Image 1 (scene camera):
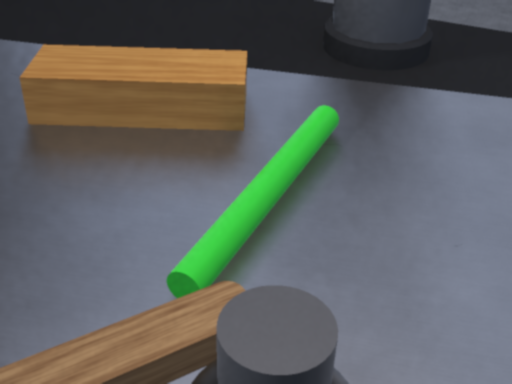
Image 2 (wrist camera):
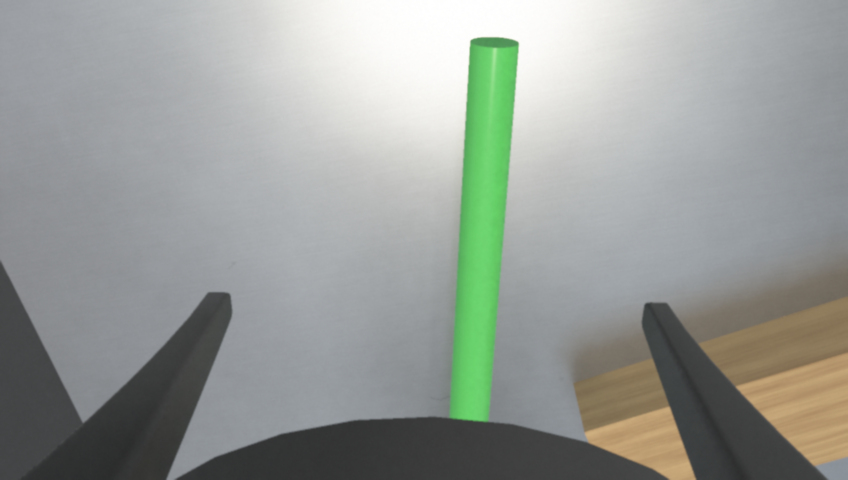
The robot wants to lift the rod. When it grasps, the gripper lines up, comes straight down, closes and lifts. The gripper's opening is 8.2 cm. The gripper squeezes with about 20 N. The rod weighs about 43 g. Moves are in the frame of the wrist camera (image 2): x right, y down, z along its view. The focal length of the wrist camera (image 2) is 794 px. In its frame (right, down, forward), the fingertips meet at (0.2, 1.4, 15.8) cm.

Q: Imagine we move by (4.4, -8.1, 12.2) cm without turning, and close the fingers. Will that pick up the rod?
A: No

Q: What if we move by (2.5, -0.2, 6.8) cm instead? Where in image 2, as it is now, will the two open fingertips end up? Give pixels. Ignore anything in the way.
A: (375, 277) and (664, 284)
